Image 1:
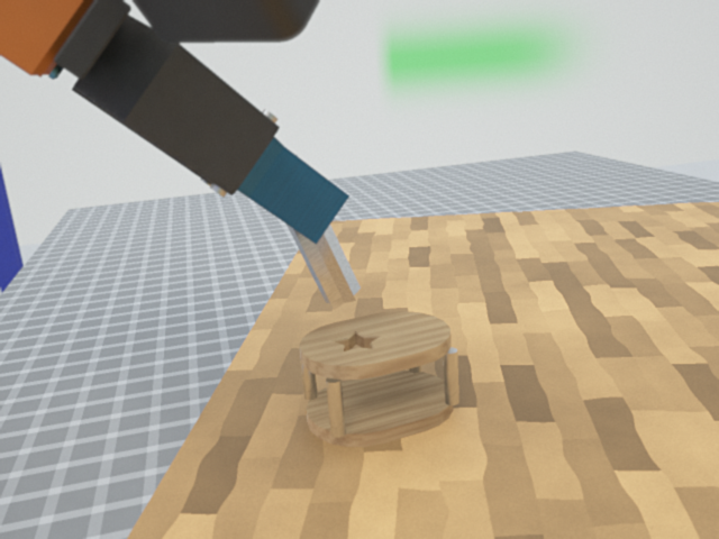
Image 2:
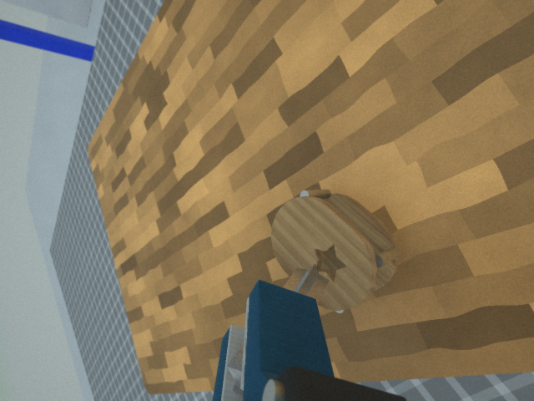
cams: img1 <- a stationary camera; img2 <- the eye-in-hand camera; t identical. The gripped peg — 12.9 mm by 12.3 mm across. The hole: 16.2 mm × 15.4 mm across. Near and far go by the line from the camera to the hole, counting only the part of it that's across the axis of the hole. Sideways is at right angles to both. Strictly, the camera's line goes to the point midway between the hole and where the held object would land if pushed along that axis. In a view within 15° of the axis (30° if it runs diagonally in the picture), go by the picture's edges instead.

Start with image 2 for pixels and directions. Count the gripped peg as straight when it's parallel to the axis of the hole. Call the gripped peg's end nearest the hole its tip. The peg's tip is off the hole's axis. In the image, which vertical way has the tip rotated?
Up

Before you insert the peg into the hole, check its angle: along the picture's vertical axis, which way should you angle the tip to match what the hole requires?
Down

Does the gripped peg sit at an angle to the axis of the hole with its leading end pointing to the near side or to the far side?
far side

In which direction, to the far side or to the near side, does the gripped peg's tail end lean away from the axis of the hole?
near side

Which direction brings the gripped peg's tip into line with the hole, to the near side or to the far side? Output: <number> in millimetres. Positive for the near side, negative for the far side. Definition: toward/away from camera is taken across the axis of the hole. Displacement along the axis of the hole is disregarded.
-2

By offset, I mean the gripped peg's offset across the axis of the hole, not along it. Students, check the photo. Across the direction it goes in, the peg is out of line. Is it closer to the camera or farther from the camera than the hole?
Closer
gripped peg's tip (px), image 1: (343, 298)
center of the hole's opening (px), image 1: (356, 341)
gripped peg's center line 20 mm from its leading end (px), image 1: (319, 248)
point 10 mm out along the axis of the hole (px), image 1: (354, 314)
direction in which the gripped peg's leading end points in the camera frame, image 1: [0.39, 0.84, 0.39]
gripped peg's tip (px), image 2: (311, 278)
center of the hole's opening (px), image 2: (327, 262)
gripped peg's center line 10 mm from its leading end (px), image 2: (303, 292)
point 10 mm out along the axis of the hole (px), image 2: (314, 268)
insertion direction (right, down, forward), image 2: [0.67, -0.06, 0.74]
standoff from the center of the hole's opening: 17 mm
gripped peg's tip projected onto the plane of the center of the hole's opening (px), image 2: (333, 268)
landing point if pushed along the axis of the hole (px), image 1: (347, 343)

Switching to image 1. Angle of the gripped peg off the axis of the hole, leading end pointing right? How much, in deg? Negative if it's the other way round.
+19

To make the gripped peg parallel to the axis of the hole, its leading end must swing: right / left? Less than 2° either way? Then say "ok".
left
